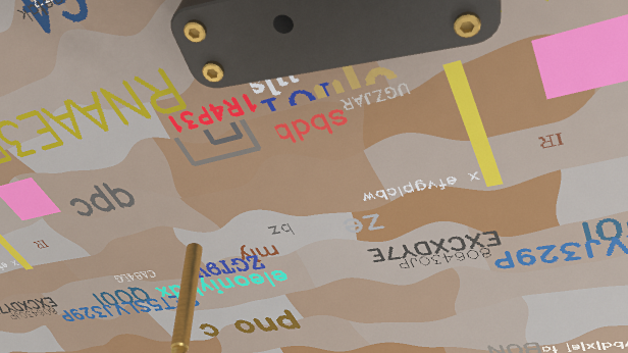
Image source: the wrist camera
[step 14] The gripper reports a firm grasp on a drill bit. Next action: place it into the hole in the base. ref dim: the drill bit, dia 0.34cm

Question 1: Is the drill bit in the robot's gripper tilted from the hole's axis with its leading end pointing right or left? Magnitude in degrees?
Left, 10°

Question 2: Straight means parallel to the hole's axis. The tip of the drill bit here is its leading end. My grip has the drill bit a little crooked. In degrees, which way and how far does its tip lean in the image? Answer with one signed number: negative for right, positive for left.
10°

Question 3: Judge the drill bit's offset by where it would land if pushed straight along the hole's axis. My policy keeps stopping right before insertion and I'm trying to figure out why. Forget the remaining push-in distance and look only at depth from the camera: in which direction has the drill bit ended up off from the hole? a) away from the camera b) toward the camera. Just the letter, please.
a

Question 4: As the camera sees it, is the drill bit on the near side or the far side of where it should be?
the far side
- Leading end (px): [194, 247]
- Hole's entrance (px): [283, 24]
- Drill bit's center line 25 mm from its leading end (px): [179, 348]
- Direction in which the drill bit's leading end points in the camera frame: [0.07, -0.74, 0.67]
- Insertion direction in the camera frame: [0.25, -0.72, 0.65]
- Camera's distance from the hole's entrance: 13.6 cm
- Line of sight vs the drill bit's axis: 50°
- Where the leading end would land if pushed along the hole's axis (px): [223, 174]
